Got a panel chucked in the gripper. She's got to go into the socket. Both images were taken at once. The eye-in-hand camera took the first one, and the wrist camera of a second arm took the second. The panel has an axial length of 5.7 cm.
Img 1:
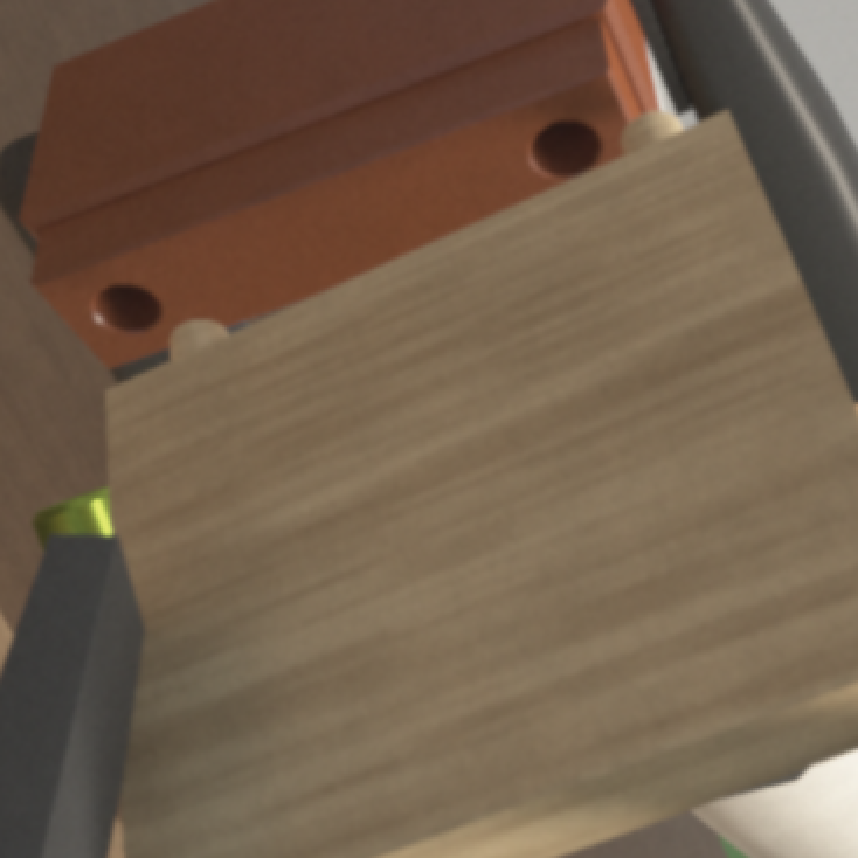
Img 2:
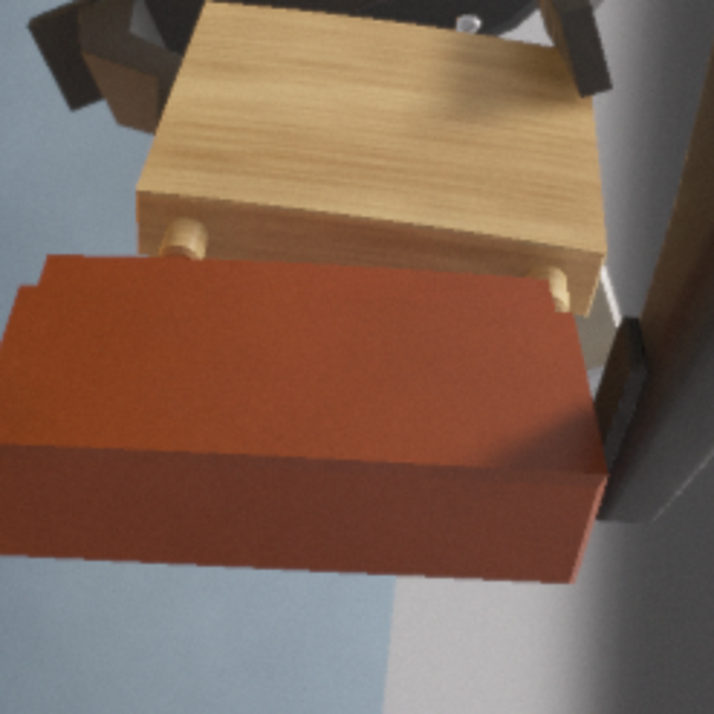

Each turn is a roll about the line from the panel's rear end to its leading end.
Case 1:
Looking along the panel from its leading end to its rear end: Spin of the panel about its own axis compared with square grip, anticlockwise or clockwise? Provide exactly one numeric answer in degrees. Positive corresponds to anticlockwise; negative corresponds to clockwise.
-23
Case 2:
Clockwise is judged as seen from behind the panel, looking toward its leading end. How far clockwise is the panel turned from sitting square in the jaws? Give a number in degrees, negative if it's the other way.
-23
